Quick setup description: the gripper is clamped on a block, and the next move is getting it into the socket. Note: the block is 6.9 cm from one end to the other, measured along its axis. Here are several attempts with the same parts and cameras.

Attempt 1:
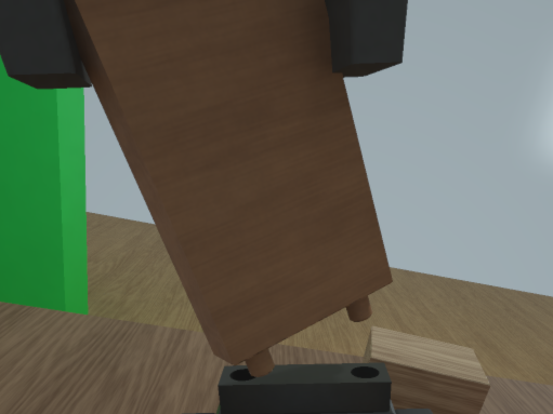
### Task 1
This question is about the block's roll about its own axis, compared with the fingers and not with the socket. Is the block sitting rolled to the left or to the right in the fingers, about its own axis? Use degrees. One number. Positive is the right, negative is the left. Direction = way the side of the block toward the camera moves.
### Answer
17
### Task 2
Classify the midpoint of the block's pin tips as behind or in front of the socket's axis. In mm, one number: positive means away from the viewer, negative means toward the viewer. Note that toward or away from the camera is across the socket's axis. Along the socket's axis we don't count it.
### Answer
3
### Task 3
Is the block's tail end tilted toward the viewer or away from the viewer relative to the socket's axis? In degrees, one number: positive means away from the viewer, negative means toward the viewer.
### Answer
0
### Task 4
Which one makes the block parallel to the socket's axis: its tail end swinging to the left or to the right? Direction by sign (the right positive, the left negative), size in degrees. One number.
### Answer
17
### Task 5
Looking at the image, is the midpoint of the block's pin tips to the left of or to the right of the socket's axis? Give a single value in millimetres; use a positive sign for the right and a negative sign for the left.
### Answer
2
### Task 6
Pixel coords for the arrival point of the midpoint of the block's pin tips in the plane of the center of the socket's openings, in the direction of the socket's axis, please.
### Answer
(314, 368)

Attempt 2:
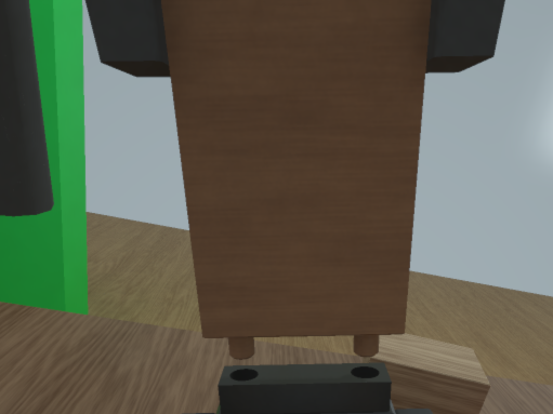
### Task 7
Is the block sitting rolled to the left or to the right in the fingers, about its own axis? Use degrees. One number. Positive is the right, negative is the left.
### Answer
0
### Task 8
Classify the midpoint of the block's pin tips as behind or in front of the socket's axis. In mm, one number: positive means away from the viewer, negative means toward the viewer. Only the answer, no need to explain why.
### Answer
0
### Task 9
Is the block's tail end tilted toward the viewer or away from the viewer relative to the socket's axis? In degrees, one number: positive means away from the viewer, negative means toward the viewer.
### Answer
0
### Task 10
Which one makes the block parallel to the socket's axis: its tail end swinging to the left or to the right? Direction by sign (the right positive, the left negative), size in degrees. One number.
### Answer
0
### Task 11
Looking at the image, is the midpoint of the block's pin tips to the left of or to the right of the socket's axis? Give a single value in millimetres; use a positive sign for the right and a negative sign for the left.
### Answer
0
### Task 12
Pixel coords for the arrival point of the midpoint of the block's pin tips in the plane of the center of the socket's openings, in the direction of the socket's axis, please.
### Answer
(304, 373)

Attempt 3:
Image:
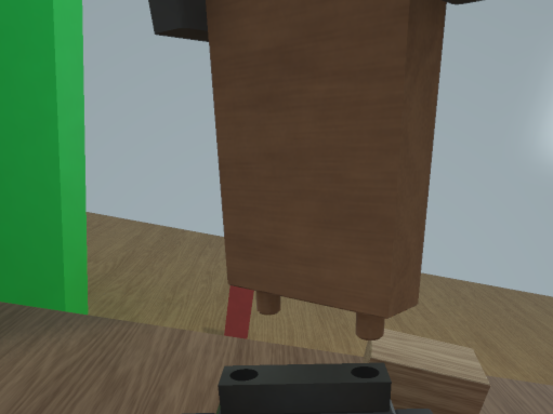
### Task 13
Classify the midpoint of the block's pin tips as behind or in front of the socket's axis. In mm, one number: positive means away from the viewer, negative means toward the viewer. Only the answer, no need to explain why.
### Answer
0
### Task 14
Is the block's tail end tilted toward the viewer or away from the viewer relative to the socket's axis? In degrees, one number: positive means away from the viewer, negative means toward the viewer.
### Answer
1
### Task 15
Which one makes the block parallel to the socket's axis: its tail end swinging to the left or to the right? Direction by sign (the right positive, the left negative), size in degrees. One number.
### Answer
-1
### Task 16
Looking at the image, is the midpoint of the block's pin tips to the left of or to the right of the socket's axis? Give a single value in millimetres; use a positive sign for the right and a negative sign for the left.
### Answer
3
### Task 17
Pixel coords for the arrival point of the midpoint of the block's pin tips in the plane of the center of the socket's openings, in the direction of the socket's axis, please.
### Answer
(315, 373)

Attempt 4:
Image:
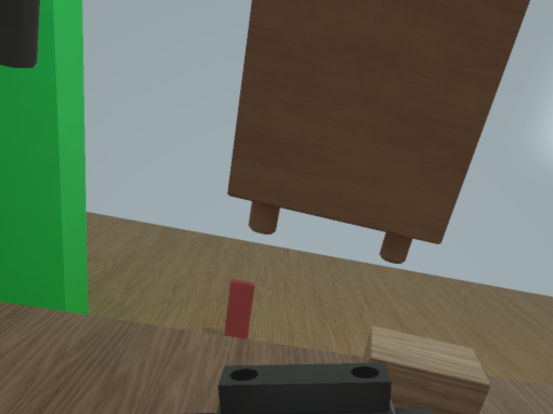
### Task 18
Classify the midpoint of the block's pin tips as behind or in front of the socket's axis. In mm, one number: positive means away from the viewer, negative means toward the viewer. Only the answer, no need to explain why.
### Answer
3
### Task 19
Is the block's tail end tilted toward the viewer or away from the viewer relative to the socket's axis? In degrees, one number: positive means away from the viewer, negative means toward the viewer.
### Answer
-5
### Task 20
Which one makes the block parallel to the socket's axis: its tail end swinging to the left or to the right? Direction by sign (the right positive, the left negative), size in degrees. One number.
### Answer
-14
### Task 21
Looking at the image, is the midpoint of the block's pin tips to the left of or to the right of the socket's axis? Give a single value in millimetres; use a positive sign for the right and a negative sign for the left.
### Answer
5
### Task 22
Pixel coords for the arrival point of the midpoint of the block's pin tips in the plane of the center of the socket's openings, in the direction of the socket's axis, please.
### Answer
(327, 368)

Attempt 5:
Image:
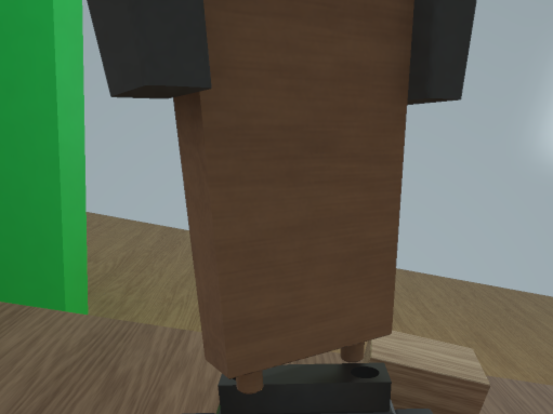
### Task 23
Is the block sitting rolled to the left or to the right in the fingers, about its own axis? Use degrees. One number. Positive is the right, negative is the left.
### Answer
0
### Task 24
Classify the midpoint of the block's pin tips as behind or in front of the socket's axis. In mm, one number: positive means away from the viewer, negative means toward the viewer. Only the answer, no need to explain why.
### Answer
0
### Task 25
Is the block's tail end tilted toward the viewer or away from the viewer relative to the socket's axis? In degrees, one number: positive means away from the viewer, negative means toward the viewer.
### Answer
0
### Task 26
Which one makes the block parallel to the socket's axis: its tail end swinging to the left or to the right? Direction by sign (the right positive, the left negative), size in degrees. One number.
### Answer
0
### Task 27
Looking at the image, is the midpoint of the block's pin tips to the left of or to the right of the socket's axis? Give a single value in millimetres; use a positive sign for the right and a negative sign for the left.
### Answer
0
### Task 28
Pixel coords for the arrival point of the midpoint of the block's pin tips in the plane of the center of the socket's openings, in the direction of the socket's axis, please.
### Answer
(304, 373)

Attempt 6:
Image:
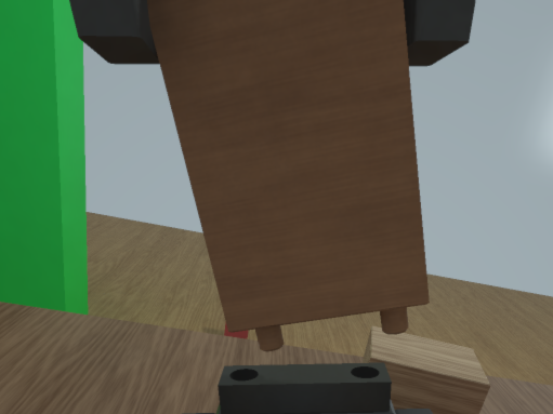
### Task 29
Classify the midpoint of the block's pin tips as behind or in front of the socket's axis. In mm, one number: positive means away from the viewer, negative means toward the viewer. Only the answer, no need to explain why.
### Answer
0
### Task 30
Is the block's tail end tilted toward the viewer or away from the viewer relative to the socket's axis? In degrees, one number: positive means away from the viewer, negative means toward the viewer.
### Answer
4
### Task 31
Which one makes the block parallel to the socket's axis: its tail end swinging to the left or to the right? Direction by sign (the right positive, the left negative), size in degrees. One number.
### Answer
10
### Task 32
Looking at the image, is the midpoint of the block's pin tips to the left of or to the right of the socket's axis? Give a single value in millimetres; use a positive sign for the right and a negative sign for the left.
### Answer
6
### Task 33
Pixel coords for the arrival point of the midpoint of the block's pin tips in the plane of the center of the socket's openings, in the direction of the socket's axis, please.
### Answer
(332, 373)

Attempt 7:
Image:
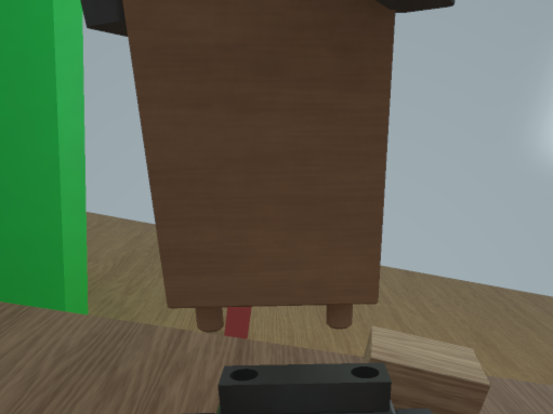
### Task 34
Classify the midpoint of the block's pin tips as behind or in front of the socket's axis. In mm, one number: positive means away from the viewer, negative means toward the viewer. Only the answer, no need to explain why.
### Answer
-1
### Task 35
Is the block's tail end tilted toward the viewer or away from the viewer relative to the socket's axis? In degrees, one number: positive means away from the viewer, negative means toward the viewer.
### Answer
0
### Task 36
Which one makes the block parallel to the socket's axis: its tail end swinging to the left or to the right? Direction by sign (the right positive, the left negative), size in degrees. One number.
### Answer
0
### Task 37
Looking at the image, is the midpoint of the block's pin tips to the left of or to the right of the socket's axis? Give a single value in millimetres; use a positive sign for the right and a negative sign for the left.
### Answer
-6
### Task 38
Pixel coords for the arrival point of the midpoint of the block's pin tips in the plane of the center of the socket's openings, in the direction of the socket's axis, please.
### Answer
(277, 375)

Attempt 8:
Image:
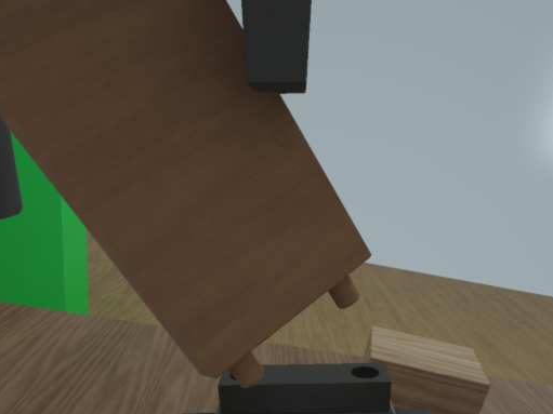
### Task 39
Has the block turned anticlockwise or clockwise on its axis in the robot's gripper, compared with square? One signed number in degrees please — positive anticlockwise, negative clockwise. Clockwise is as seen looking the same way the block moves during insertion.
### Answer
29
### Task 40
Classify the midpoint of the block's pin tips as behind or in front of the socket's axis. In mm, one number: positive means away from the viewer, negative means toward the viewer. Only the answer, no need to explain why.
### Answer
-4
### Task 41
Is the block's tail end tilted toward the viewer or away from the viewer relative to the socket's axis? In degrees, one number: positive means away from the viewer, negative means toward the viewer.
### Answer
5
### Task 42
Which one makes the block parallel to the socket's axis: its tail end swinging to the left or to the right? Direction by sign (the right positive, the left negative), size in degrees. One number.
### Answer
32
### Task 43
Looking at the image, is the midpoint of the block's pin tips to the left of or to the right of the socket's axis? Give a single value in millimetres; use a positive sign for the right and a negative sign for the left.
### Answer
0
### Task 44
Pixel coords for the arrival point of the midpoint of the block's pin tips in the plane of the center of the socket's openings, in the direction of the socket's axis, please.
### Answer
(305, 381)
